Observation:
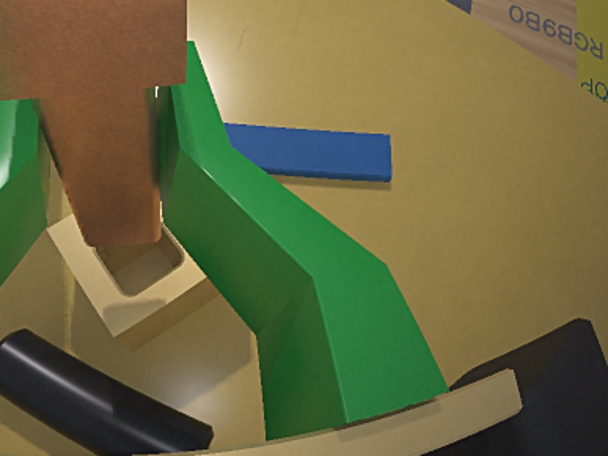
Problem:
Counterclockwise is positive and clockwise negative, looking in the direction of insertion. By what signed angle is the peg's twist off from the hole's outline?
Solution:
-29°

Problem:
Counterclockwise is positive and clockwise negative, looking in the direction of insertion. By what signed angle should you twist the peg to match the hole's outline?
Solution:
+29°

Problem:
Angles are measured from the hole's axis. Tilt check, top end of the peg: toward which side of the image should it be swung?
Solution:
Left

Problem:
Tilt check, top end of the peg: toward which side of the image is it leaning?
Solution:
Right

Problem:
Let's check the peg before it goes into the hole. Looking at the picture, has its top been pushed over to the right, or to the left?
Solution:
Right
